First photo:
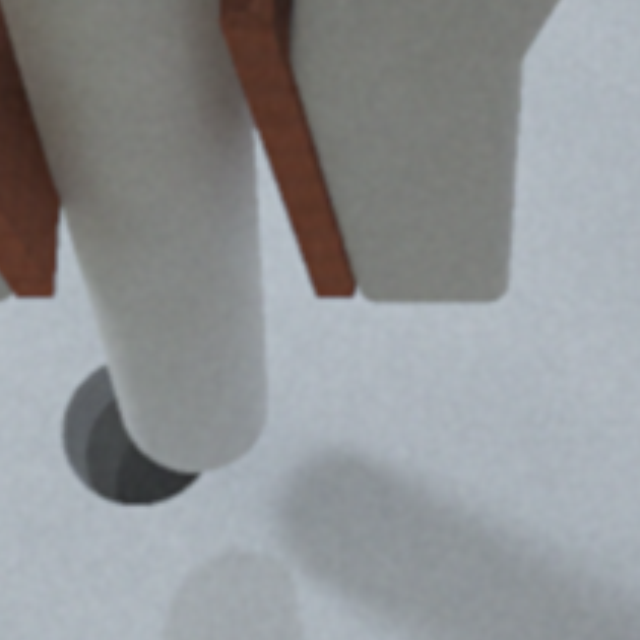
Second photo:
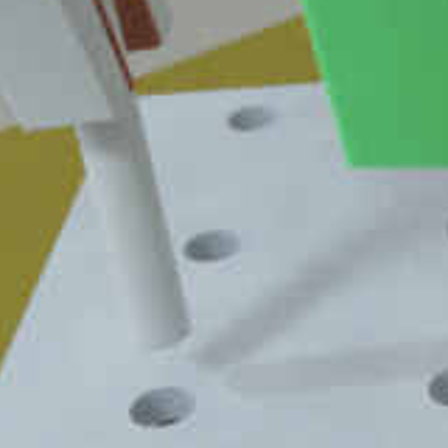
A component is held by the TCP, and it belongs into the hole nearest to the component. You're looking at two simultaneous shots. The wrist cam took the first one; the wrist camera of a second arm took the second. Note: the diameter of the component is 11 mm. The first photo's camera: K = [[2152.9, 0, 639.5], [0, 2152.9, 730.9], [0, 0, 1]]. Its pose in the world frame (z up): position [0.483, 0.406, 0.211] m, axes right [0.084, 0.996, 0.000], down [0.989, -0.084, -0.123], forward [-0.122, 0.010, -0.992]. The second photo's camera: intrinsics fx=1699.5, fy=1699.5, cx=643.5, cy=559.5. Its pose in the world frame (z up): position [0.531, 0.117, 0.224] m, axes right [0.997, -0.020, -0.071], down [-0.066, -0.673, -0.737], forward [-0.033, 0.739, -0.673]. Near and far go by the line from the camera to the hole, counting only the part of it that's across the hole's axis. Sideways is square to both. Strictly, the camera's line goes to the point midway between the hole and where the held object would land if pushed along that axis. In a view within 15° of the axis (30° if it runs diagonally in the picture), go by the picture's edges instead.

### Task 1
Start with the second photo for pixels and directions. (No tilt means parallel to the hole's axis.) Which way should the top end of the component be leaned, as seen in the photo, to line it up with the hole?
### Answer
Left
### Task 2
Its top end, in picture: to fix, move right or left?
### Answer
left
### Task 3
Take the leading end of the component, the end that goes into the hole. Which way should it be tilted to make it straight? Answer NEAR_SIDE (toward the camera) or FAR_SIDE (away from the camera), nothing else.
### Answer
FAR_SIDE
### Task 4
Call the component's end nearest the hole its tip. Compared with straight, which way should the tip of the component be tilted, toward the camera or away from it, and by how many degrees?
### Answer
Away from the camera, 8°
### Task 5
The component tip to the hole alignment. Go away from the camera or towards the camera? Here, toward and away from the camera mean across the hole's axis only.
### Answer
Towards
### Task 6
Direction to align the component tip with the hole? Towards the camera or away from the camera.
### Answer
Towards
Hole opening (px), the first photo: (139, 430)
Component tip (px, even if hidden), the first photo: (195, 405)
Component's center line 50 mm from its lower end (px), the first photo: (150, 141)
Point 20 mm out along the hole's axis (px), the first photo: (75, 357)
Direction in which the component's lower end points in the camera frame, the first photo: [-0.15, 0.13, 0.98]
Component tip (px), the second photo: (162, 337)
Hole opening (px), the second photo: (163, 406)
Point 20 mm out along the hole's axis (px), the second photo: (133, 316)
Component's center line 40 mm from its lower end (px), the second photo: (109, 125)
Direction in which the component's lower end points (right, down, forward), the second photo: [0.07, 0.83, 0.55]
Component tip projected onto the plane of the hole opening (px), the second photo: (177, 384)
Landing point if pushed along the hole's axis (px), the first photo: (222, 440)
